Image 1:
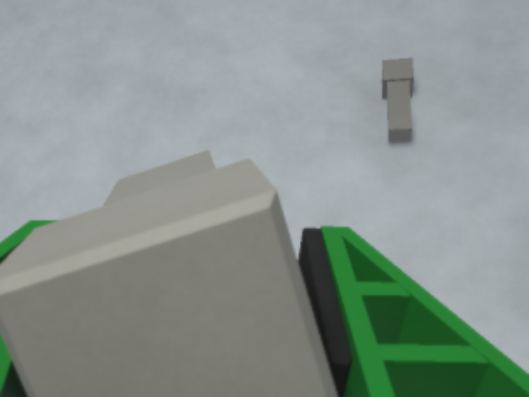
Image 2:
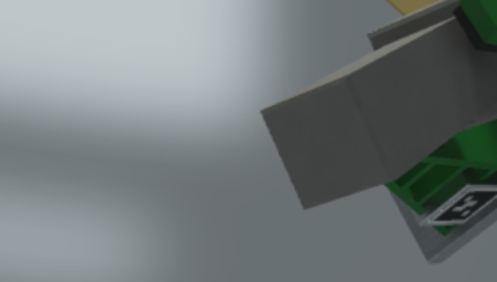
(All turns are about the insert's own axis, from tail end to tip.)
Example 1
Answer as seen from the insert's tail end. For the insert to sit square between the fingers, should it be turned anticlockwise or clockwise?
Clockwise
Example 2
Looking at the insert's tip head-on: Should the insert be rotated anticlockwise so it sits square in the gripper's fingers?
Yes
